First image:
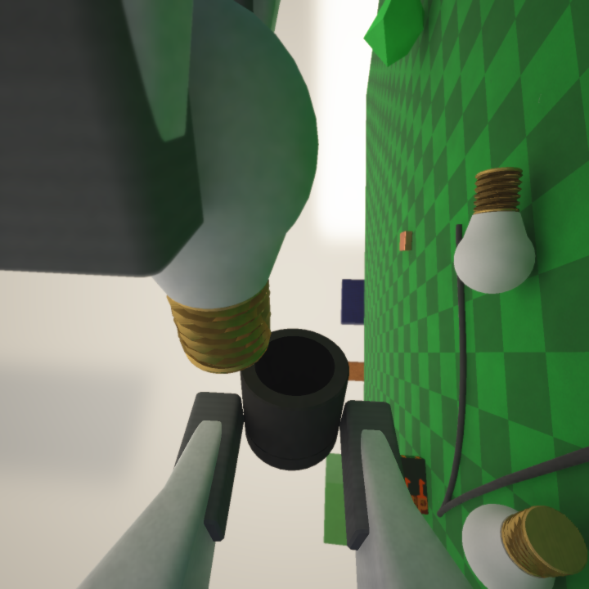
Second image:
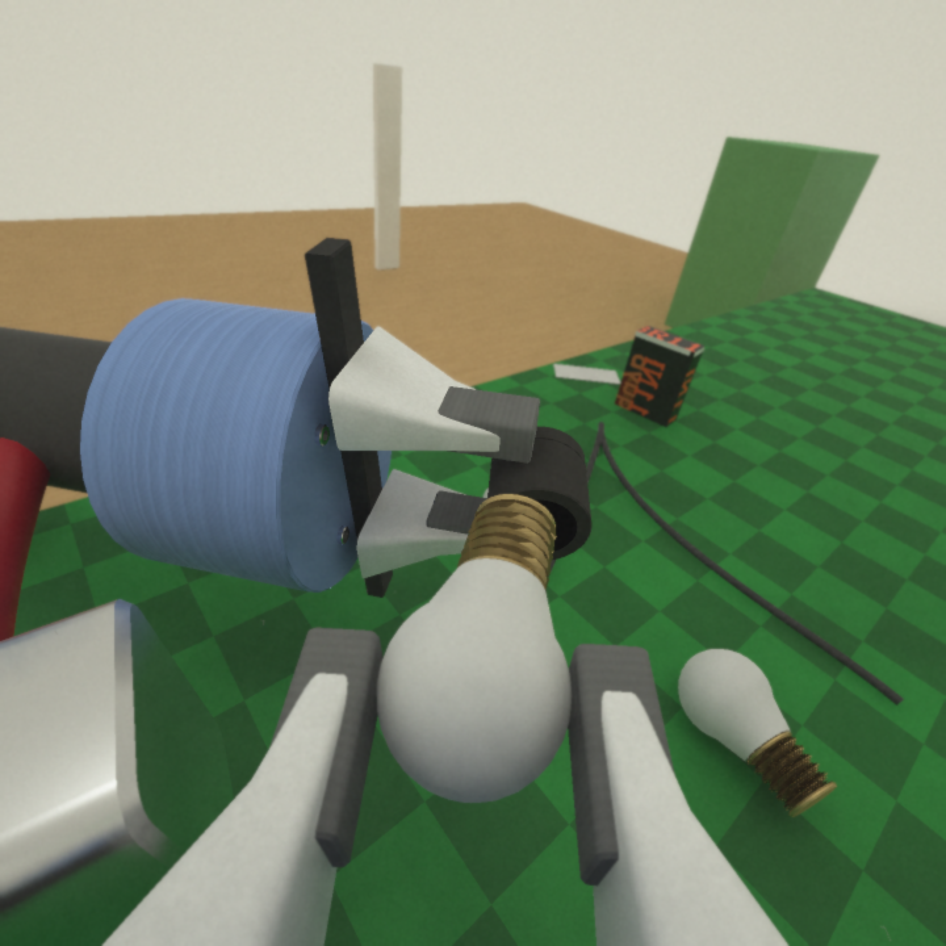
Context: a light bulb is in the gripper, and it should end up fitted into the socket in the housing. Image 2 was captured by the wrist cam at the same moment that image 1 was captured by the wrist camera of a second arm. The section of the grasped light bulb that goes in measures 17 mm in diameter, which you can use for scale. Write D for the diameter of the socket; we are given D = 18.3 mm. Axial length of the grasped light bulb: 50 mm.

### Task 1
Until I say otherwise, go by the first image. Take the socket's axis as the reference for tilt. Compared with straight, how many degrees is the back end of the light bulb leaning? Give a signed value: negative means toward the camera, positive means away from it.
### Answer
-8°
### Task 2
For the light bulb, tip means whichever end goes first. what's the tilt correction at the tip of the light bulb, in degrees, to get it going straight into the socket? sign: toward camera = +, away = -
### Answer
+8°
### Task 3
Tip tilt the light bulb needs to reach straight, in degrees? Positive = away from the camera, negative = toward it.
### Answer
-8°
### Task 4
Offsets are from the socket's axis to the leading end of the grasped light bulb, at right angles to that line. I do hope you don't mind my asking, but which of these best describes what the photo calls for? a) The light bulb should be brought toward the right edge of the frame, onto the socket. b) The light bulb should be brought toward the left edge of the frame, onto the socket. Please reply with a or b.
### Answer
a
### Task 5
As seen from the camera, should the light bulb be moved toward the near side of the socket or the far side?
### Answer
far
